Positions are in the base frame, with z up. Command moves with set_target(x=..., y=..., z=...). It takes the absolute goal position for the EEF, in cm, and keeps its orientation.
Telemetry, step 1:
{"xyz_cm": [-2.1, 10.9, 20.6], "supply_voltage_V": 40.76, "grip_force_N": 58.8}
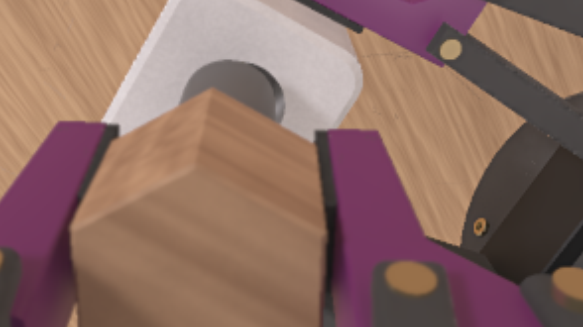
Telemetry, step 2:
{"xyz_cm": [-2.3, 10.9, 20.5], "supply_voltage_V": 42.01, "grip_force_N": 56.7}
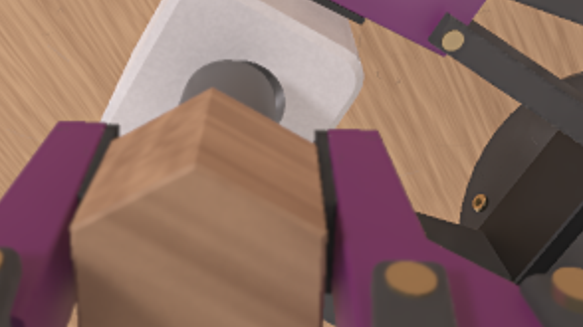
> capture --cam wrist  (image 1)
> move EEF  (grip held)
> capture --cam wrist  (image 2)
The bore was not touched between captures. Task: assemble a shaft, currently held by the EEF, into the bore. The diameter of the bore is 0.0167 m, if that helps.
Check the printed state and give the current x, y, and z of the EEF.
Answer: [-2.3, 10.9, 20.5]
